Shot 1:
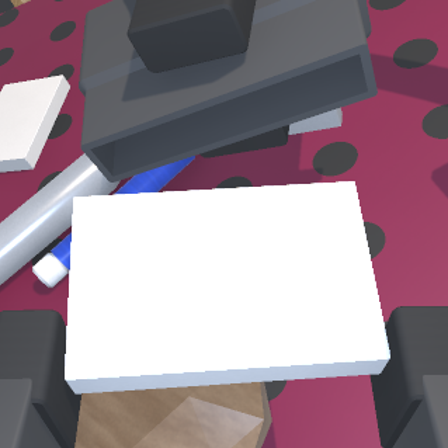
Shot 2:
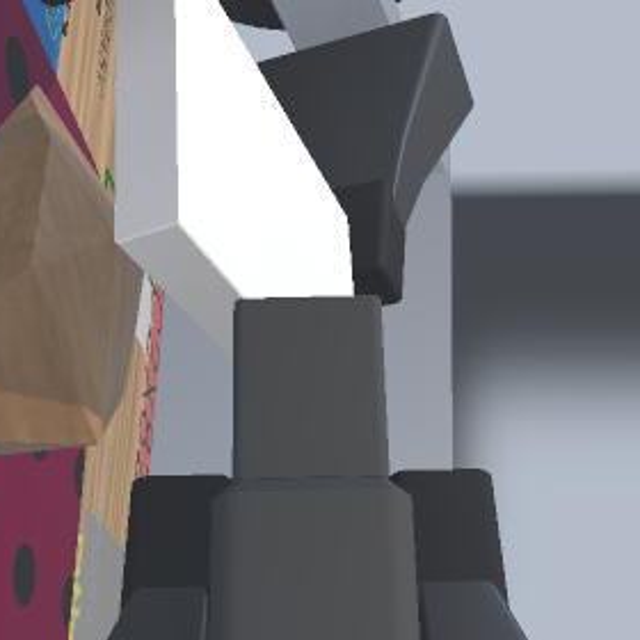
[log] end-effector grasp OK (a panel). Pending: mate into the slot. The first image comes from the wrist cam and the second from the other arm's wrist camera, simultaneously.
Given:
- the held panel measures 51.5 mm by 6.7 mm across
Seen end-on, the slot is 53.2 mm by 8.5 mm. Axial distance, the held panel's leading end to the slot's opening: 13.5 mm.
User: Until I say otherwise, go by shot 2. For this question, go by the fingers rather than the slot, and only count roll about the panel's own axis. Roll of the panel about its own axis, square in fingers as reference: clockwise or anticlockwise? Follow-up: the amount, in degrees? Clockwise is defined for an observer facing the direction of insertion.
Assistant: 0 deg
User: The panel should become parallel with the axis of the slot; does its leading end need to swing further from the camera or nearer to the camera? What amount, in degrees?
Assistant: Nearer, 1 deg
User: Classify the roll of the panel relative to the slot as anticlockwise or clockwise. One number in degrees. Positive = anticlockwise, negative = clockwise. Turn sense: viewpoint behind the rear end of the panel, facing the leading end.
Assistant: -22
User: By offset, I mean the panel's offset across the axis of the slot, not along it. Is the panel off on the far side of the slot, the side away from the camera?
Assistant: Yes
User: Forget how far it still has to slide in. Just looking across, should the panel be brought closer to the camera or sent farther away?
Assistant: closer
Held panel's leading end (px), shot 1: (215, 200)
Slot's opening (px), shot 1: (223, 121)
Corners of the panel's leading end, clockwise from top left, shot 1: (73, 196), (354, 180), (347, 203), (81, 218)
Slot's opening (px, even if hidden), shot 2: (310, 449)
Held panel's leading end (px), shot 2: (264, 358)
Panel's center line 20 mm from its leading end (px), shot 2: (257, 212)
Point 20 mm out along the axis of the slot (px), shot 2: (307, 287)
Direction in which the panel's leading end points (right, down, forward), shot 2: [0.05, 0.95, -0.31]
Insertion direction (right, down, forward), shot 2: [0.01, 0.95, -0.33]
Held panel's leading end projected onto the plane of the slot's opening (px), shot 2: (264, 466)
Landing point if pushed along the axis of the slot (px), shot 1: (213, 146)
